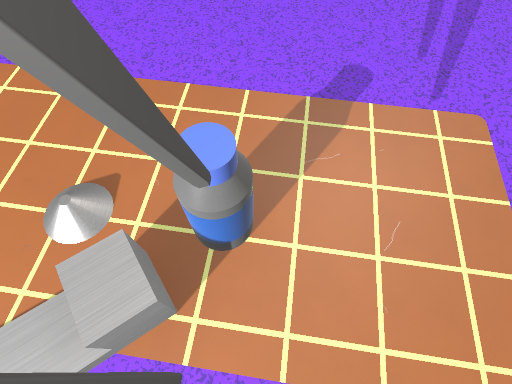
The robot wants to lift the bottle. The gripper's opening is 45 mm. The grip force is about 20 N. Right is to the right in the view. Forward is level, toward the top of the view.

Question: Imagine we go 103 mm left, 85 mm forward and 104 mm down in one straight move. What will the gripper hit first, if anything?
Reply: Nothing
